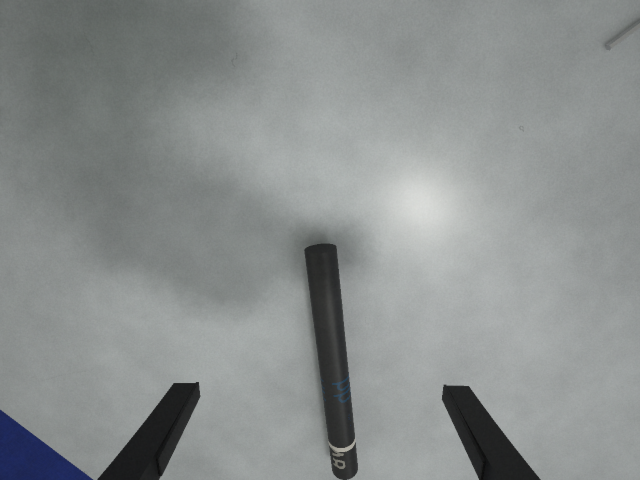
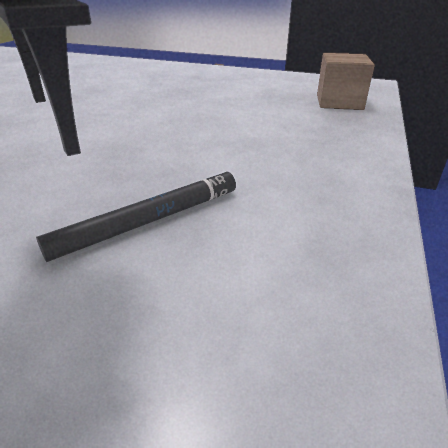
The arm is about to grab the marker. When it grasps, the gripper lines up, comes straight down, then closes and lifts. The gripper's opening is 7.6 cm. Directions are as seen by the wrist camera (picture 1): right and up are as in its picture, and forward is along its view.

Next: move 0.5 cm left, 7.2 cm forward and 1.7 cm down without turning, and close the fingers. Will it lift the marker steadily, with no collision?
No.
